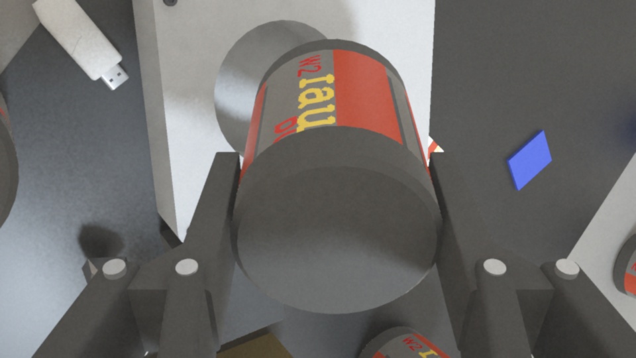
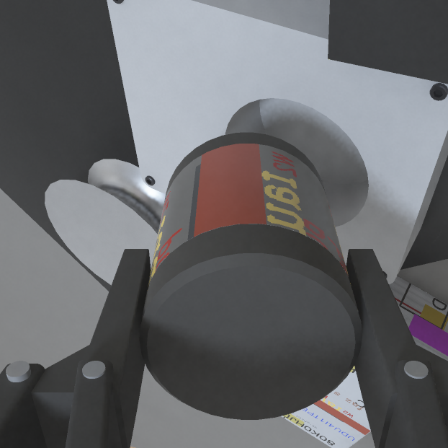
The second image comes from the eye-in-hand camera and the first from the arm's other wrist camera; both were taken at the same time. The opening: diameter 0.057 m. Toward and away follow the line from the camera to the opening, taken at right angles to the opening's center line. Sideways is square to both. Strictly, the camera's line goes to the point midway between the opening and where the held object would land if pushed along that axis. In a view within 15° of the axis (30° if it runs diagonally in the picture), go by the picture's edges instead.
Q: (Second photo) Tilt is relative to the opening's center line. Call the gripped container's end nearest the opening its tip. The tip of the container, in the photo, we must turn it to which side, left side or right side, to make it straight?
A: right

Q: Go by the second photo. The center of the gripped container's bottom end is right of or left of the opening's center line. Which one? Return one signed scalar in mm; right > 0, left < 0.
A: -5.8

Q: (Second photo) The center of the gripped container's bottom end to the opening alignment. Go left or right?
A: Right

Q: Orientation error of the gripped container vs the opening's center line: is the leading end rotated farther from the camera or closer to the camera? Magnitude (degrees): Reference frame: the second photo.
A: Farther, 29°

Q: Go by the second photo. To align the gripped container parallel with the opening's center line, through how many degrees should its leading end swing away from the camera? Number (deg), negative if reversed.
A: -29

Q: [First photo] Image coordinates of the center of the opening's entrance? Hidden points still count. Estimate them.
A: (284,96)

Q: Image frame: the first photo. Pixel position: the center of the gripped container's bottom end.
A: (331,109)

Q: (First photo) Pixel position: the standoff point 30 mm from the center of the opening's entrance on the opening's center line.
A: (324,109)

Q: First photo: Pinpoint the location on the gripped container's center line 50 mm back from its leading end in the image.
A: (334,196)

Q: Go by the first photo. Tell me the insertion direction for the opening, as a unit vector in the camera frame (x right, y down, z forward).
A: [-0.50, -0.27, 0.83]

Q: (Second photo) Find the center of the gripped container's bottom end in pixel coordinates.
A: (245,205)

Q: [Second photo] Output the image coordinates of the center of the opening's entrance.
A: (292,168)

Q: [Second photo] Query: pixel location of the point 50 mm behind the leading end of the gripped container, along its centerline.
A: (248,296)

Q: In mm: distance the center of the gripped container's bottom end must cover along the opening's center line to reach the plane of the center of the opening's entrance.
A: 25.3 mm

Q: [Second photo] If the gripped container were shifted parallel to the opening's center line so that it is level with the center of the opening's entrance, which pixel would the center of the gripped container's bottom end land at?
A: (279,160)

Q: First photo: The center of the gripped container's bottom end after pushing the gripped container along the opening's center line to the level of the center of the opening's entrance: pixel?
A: (297,98)
